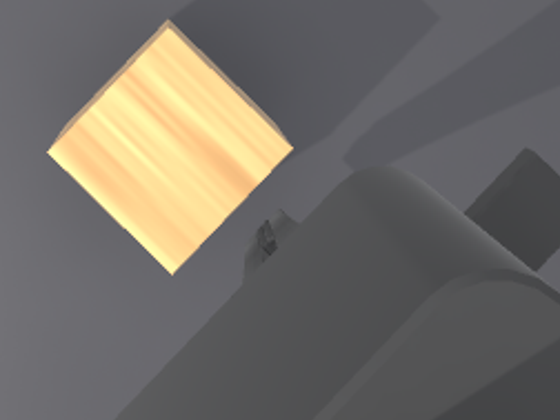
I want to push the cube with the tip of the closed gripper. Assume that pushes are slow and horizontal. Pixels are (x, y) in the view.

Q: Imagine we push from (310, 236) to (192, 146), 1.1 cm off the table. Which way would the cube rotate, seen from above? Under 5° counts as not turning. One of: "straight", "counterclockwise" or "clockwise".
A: straight
